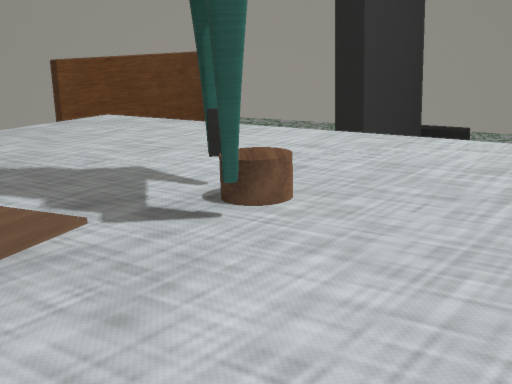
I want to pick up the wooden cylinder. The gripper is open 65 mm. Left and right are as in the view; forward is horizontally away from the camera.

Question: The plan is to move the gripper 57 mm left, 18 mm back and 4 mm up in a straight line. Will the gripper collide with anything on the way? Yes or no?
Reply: No
